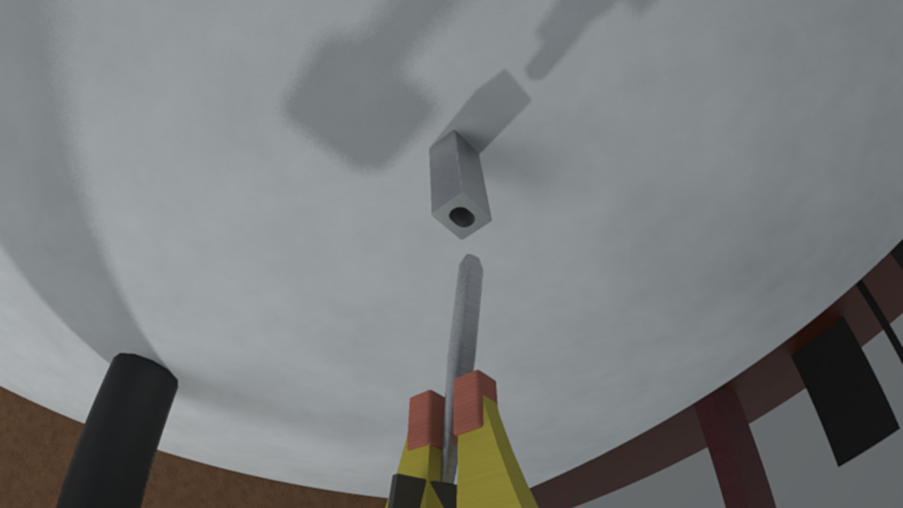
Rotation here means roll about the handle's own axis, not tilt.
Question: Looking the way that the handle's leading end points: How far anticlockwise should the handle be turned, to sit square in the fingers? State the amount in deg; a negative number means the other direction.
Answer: -15
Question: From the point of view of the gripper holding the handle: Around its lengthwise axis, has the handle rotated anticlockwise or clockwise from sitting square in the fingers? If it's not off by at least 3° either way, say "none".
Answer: anticlockwise
